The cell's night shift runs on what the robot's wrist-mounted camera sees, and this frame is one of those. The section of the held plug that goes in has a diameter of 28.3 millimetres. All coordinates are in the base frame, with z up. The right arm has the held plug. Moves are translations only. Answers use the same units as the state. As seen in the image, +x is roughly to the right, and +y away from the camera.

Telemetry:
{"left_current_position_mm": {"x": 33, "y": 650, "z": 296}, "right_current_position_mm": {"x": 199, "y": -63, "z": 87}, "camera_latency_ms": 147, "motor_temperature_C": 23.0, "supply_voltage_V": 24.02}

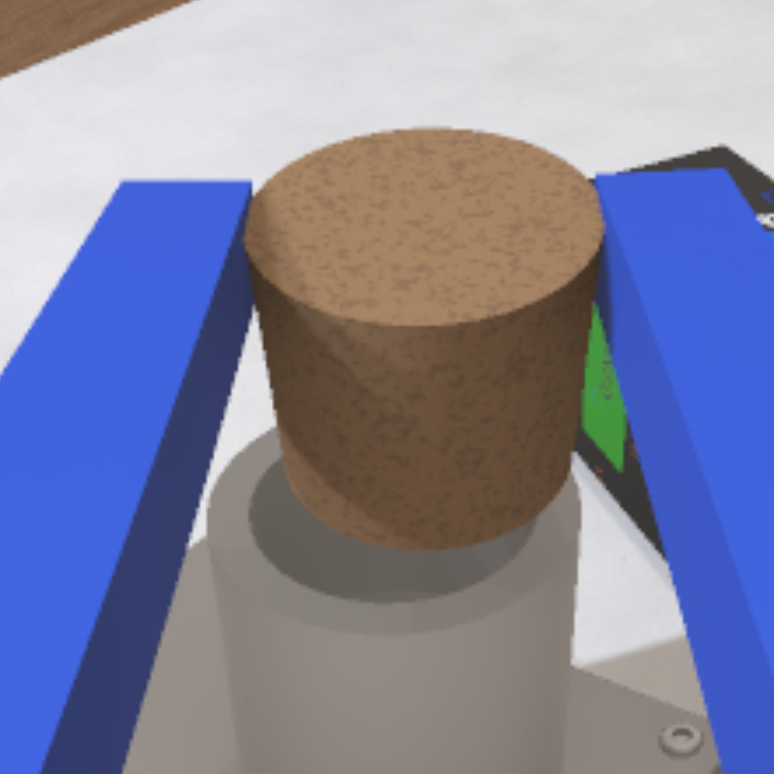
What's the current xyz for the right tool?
{"x": 199, "y": -63, "z": 87}
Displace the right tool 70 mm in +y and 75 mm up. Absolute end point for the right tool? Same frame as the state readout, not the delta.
{"x": 199, "y": 7, "z": 162}
